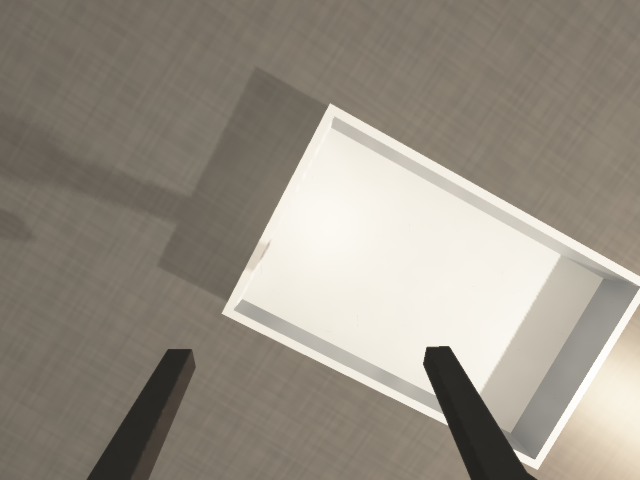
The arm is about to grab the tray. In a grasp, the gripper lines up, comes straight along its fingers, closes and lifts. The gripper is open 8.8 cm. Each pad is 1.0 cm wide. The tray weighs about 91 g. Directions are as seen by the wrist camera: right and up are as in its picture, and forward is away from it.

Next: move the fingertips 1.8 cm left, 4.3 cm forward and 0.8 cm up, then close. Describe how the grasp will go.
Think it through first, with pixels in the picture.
Open fingertips: [193, 311] and [363, 310]
Their height above the table: 0.7 cm
Way in: clear.
The fingers overlap it by 1.7 cm from their tips.
Width at the pads: 3.4 cm
Once gripped, the pads press on it about 15° from head-on.
Weight: about 91 g
Center of mass: [427, 289]
The pads can hold that.
Answer: It's held firmly, and lifts cleanly.
